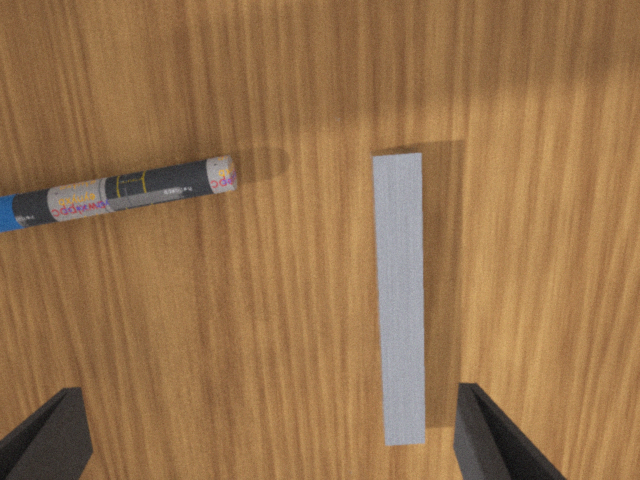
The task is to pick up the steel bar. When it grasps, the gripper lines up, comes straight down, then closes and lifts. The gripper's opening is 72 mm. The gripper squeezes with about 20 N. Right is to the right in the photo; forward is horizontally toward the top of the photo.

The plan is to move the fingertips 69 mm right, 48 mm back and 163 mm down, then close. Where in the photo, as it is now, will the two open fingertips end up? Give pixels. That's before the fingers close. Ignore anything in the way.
[366, 287] and [509, 286]

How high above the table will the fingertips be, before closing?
3 mm

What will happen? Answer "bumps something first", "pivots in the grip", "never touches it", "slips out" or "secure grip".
secure grip
